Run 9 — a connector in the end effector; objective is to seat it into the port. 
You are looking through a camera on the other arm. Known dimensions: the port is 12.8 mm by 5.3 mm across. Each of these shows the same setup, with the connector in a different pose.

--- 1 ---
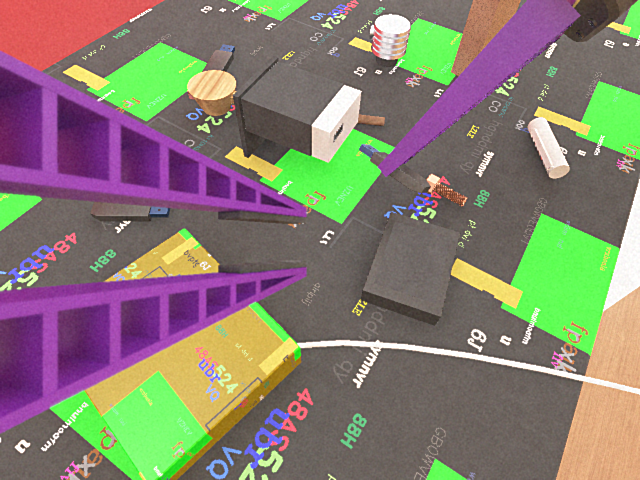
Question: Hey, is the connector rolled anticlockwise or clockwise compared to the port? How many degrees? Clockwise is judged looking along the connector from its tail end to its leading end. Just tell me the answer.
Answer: clockwise, 35.0°

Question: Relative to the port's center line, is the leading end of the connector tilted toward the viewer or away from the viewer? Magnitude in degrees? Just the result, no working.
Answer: away, 12.7°
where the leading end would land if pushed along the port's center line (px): (337, 136)
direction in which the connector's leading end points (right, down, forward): [-0.71, -0.60, 0.37]

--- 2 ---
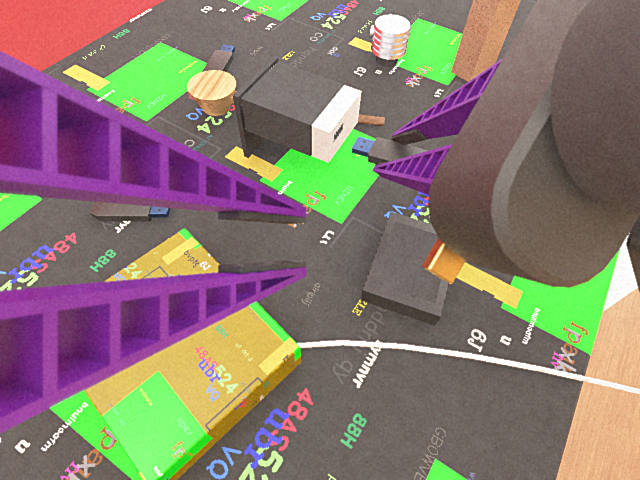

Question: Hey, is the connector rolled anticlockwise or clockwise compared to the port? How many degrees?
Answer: anticlockwise, 1.7°
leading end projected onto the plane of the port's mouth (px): (332, 135)
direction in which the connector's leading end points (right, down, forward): [-0.92, -0.32, 0.24]

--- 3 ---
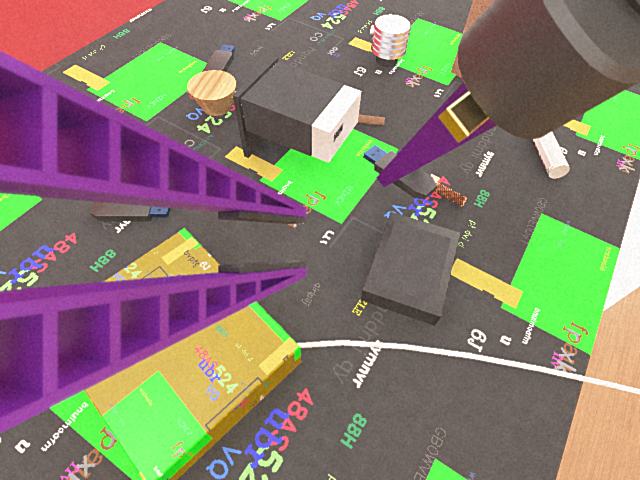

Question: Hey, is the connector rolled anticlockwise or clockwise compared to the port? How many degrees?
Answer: 0.0°

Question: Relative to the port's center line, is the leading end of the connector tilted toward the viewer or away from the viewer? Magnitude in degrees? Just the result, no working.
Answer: away, 13.5°
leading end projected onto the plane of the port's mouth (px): (337, 139)
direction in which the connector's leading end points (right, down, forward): [-0.71, -0.59, 0.39]

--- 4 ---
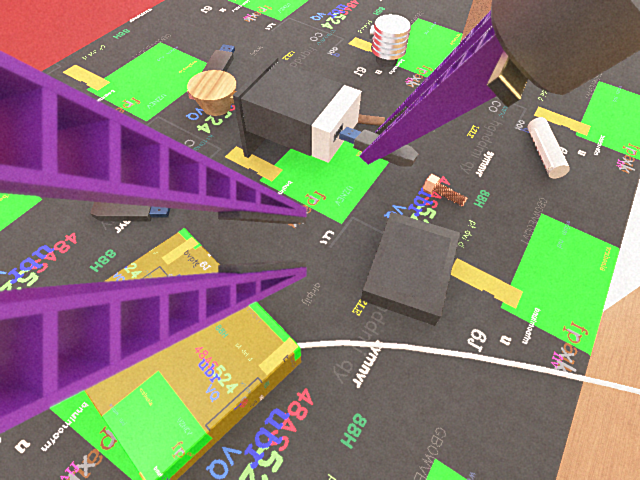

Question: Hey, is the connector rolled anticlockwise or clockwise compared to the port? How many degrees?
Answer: clockwise, 15.2°

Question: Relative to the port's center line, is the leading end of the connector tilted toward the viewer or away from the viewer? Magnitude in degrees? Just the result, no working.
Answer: 0.0°
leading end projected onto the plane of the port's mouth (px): (338, 130)
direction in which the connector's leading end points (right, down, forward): [-0.89, -0.40, 0.23]

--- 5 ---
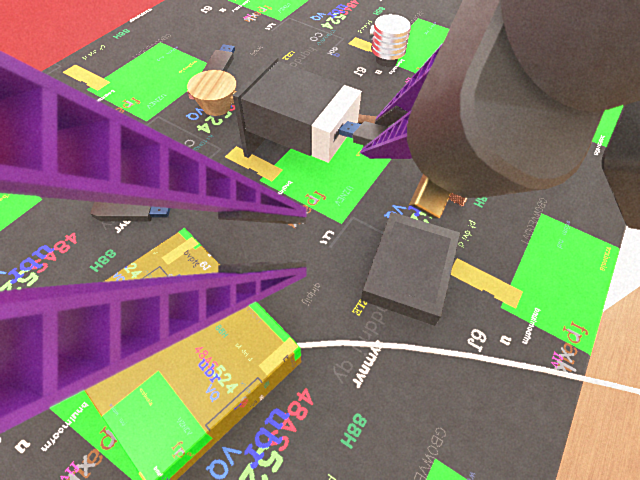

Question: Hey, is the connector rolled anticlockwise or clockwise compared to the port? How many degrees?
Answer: clockwise, 4.3°

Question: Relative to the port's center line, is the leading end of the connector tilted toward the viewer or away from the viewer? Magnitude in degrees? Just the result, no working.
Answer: away, 8.8°
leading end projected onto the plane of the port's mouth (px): (342, 127)
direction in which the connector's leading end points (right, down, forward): [-0.85, -0.34, 0.39]

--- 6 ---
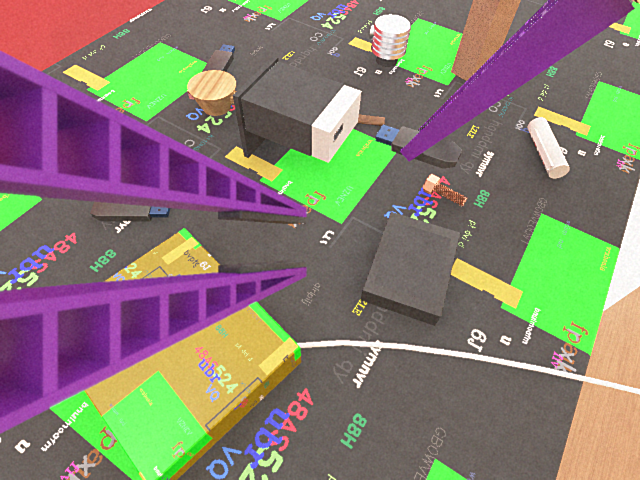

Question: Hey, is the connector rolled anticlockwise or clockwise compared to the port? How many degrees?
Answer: anticlockwise, 2.4°

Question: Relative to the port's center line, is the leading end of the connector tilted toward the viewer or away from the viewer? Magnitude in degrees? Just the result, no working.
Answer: away, 2.5°
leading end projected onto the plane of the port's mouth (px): (339, 118)
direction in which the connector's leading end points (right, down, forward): [-0.88, -0.37, 0.28]

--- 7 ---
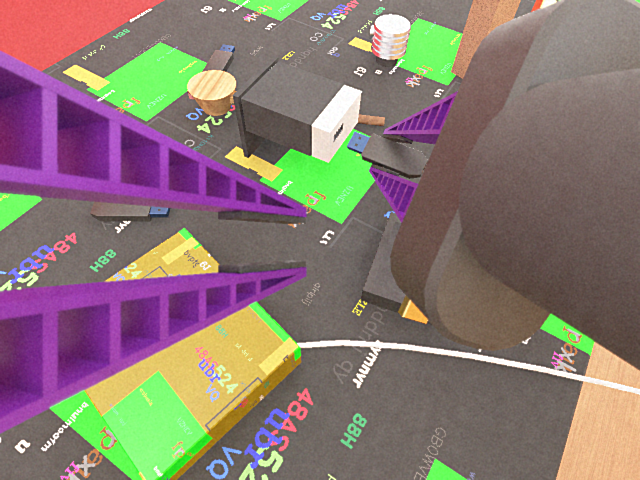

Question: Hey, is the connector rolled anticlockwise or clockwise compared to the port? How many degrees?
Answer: anticlockwise, 22.7°

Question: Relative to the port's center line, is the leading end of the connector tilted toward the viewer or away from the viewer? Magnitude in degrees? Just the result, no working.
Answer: away, 1.7°
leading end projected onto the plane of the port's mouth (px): (336, 134)
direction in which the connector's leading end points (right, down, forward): [-0.87, -0.41, 0.26]
